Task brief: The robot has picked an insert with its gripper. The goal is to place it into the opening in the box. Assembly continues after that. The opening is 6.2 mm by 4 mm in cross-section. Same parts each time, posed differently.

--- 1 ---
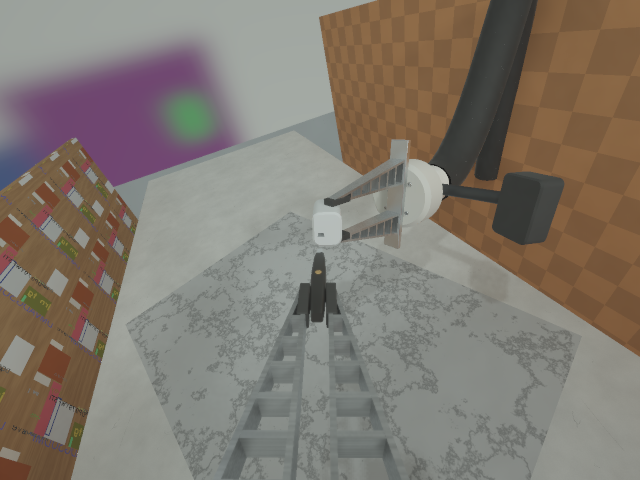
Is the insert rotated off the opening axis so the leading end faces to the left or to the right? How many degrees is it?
0°
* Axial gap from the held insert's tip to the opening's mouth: 25.1 mm

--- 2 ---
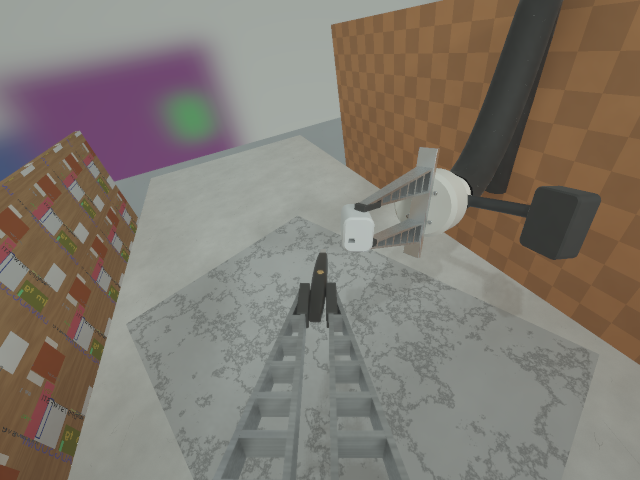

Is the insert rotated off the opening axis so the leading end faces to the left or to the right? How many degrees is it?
Right, 3°
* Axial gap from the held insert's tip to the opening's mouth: 17.1 mm

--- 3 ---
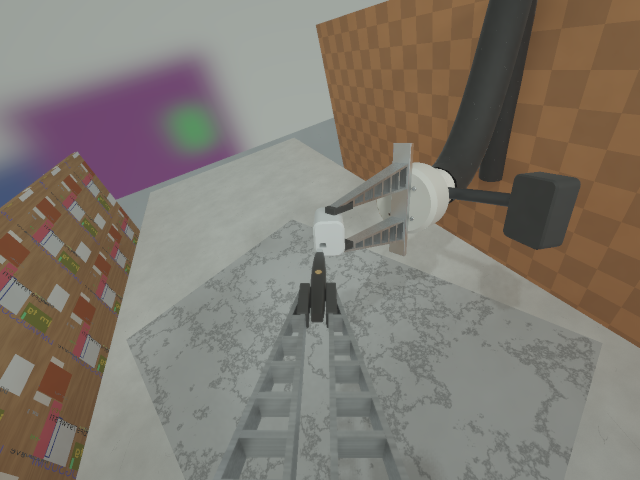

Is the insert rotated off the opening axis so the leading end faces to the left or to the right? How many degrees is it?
0°
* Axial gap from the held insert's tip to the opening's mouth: 10.0 mm

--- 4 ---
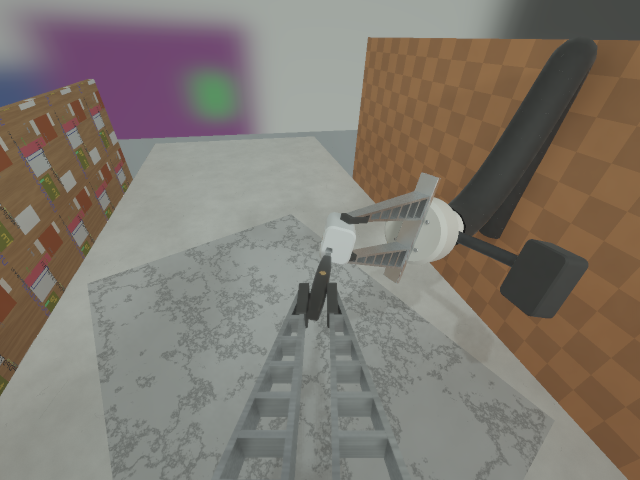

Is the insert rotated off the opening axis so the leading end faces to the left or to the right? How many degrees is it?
Right, 2°
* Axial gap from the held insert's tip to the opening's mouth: 3.1 mm

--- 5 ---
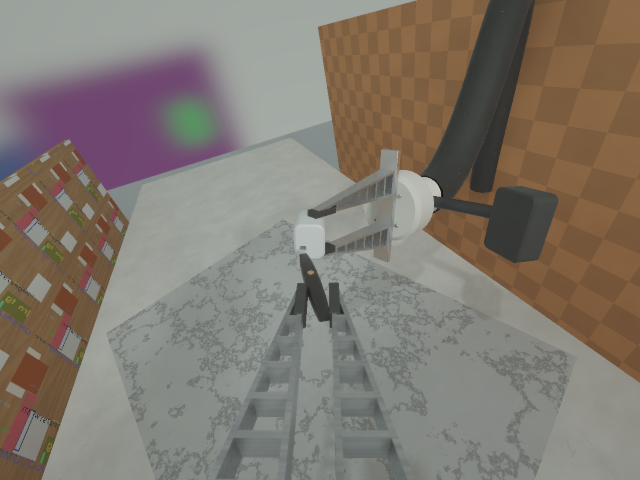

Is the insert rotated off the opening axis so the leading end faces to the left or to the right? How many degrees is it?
Left, 13°
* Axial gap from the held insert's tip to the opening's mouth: 9.7 mm

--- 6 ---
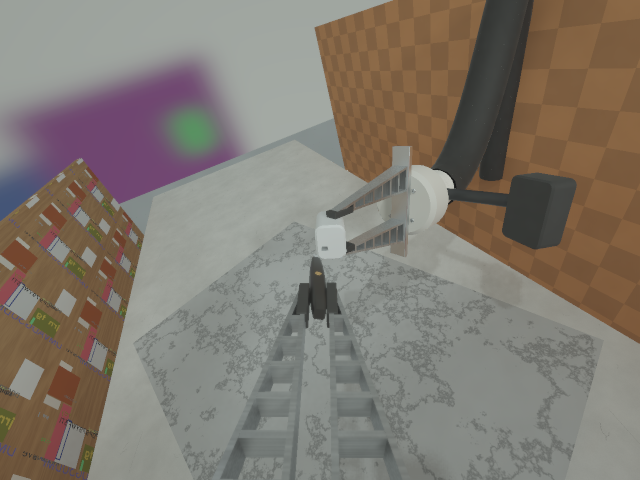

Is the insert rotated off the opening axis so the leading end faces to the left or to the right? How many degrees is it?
Left, 3°
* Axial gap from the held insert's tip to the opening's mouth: 14.4 mm

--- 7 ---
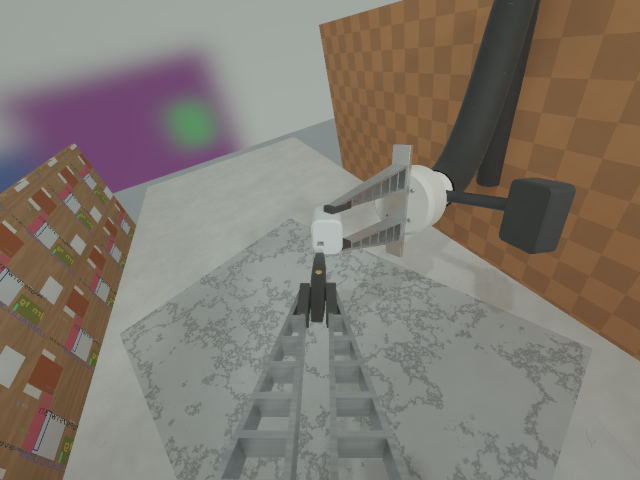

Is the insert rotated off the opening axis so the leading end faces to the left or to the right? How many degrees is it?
0°
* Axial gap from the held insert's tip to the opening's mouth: 11.6 mm

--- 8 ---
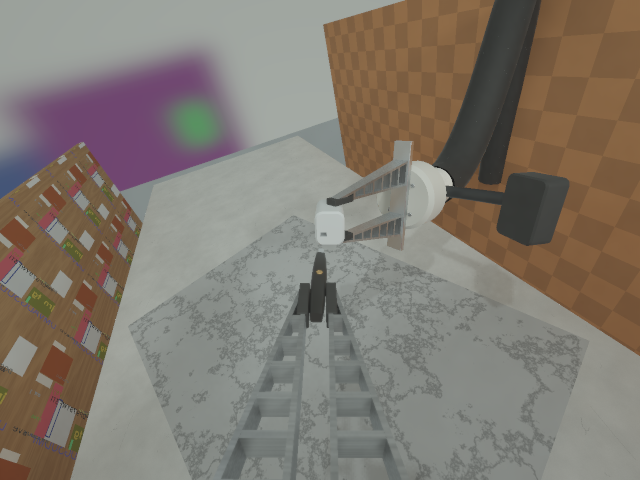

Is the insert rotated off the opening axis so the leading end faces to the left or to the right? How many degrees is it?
0°
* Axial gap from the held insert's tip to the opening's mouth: 24.6 mm
